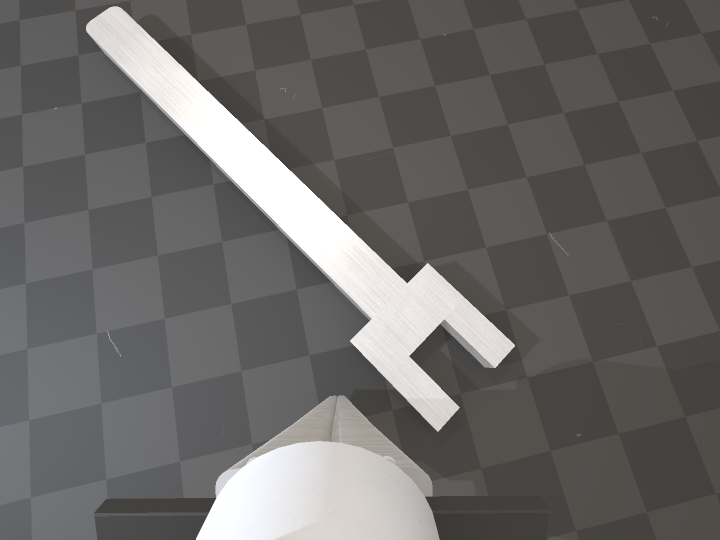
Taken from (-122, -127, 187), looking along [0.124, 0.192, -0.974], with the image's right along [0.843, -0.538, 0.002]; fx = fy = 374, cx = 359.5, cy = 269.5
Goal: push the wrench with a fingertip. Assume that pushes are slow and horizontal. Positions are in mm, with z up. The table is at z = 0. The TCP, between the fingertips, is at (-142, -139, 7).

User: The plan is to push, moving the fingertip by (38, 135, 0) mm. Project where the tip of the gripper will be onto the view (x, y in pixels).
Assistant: (264, 140)

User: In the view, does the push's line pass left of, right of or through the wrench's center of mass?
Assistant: Through it

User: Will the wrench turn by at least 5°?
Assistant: No
